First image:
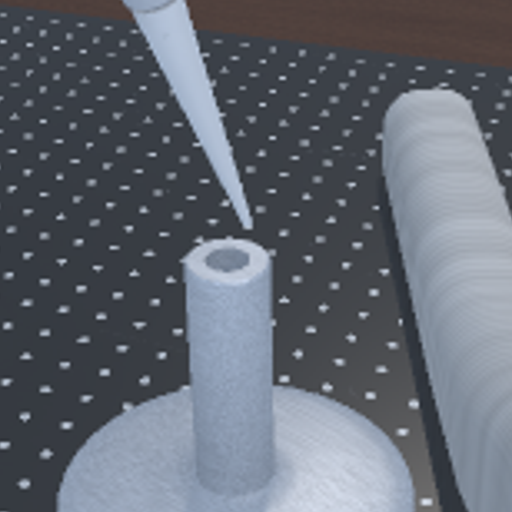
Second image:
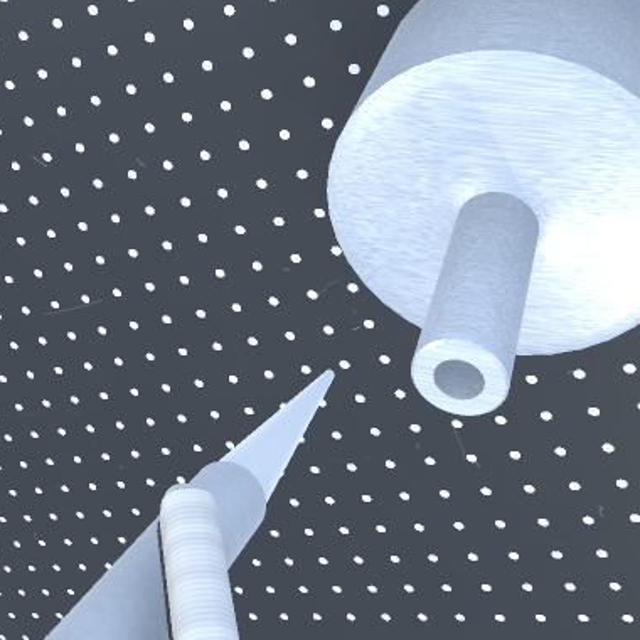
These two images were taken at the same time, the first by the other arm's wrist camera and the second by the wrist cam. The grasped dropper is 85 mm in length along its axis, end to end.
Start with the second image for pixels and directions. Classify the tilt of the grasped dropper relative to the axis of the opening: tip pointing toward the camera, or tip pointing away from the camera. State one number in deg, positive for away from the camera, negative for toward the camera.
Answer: 21
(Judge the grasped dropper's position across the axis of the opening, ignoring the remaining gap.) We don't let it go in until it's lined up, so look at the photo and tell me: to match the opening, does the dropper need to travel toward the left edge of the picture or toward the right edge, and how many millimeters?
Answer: Toward the right edge, 15.3 mm
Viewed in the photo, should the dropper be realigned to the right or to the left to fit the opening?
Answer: Right
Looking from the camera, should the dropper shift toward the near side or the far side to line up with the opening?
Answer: Far side
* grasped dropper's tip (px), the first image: (247, 223)
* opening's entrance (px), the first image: (227, 259)
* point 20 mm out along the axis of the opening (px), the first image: (222, 139)
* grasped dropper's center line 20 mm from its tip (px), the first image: (204, 117)
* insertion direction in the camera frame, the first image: [0.02, 0.85, 0.52]
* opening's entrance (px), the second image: (458, 379)
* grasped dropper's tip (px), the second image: (329, 374)
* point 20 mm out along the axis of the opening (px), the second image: (433, 482)
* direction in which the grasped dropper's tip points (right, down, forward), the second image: [0.42, -0.10, 0.90]
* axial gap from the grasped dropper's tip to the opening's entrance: 16.2 mm
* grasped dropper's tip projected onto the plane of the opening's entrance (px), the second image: (358, 301)
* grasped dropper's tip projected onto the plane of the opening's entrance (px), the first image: (250, 323)
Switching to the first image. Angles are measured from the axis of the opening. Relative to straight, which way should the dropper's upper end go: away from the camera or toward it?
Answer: Its upper end should go away from the camera.
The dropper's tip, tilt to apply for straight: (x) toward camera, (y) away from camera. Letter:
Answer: x
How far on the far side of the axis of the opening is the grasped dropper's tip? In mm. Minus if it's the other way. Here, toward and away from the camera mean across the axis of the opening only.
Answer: -16.6
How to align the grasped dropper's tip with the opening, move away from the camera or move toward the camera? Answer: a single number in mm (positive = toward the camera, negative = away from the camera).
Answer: -16.6
